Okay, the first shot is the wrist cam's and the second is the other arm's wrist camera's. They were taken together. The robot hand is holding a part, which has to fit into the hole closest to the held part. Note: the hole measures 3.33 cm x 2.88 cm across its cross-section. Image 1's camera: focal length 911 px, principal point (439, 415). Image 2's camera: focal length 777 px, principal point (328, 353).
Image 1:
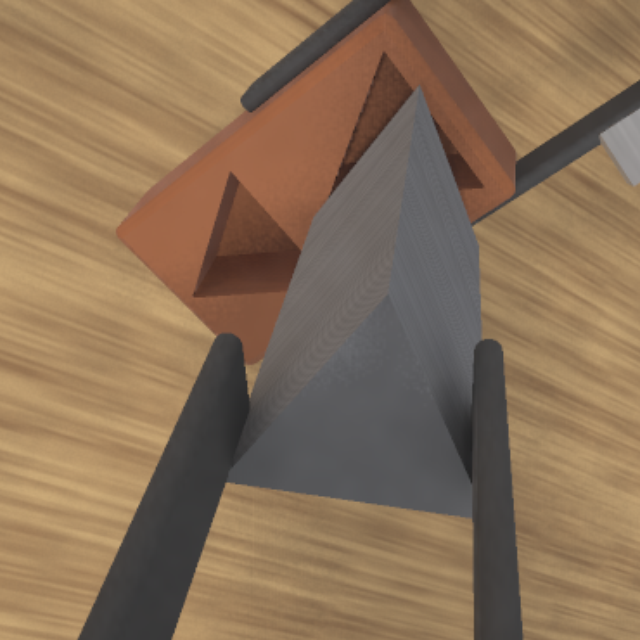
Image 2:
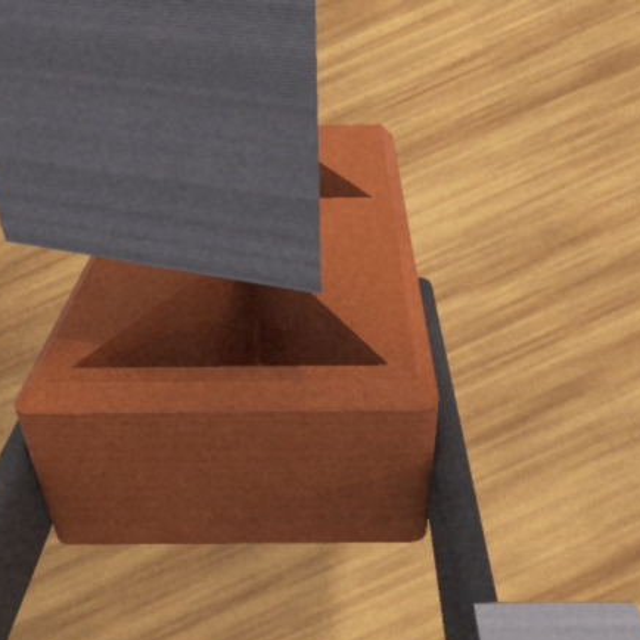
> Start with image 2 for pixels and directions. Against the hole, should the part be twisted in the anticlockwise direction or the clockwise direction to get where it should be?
anticlockwise

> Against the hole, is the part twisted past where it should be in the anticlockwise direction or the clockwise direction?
clockwise

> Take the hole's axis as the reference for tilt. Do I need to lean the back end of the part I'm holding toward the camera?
No.

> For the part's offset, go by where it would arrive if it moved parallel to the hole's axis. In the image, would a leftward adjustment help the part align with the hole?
No
